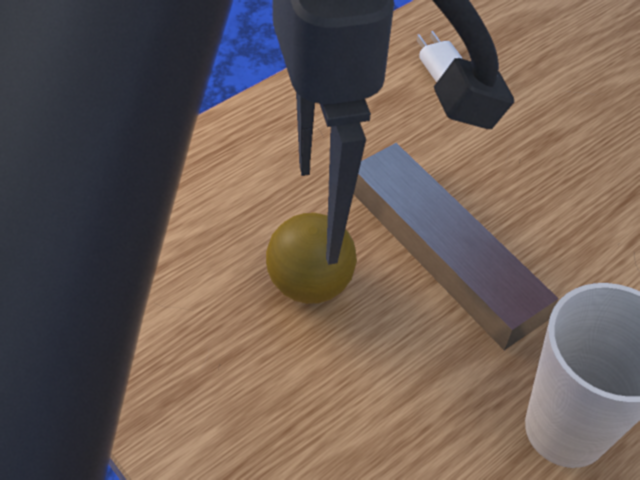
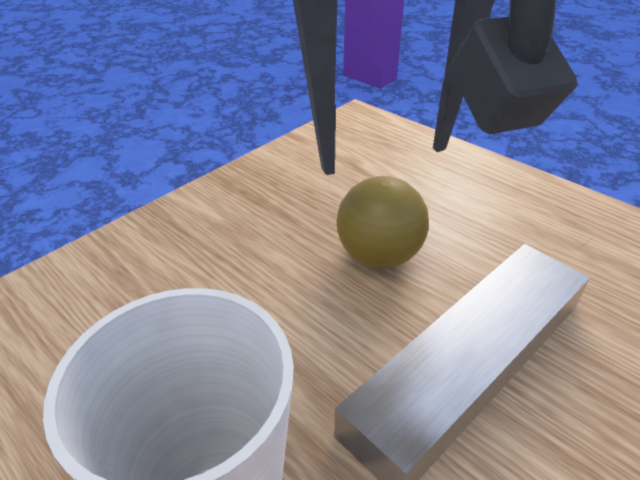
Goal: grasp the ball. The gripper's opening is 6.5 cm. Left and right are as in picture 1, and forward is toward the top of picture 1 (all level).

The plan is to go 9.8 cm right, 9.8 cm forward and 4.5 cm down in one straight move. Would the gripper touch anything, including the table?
No
